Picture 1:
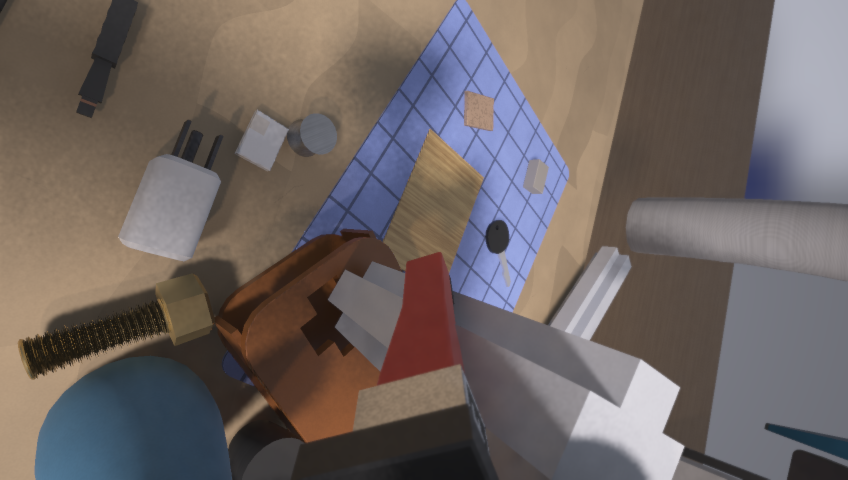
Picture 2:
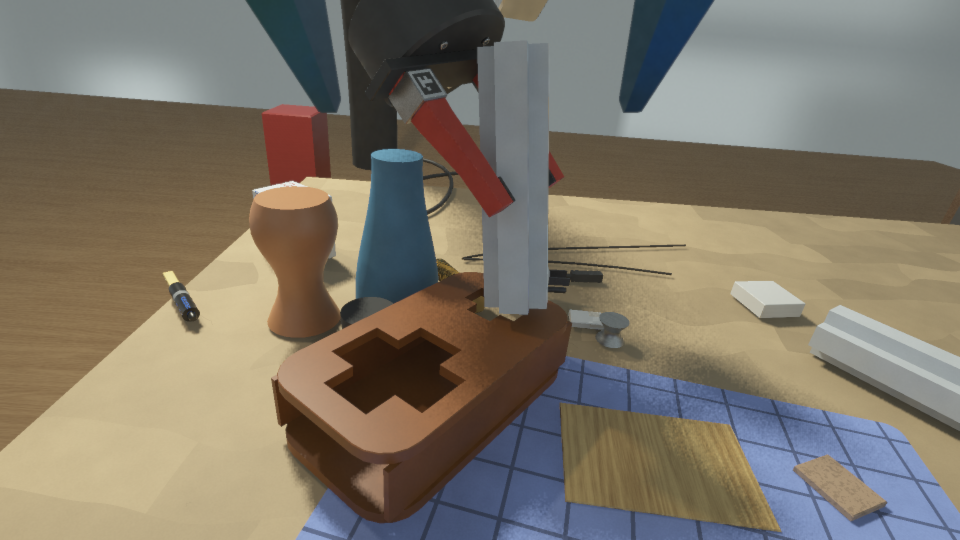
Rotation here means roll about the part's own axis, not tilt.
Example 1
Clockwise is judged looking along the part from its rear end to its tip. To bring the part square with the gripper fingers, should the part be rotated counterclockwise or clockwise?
Clockwise
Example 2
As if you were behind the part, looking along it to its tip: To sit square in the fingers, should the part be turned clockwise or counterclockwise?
Clockwise
